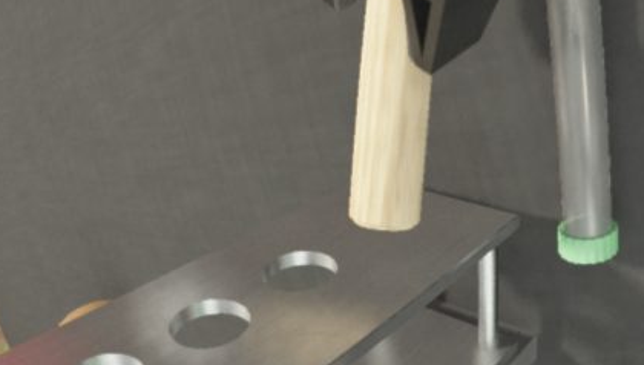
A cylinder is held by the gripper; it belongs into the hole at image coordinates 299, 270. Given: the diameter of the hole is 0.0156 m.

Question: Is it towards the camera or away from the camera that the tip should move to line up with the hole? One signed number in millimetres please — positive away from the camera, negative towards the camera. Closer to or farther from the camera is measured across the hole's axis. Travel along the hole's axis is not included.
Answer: 7.4

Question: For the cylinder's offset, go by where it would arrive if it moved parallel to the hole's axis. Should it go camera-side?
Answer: No.

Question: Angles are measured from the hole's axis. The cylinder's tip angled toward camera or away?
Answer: toward

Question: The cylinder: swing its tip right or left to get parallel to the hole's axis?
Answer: Right

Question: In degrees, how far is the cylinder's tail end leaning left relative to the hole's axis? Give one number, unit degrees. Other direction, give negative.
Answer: -9.9

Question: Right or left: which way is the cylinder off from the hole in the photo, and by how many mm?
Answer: Right, 17.6 mm

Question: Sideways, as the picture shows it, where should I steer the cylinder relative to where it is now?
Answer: Further left

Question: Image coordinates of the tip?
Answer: [384, 223]

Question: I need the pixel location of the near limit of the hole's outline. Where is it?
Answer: [299, 291]

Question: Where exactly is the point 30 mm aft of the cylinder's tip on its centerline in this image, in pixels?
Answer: [397, 62]

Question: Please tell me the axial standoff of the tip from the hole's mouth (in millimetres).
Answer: 12.7 mm

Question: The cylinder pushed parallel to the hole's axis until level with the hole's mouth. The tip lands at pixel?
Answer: [389, 280]

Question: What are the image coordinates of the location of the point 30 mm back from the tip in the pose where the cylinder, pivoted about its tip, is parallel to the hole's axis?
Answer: [372, 66]
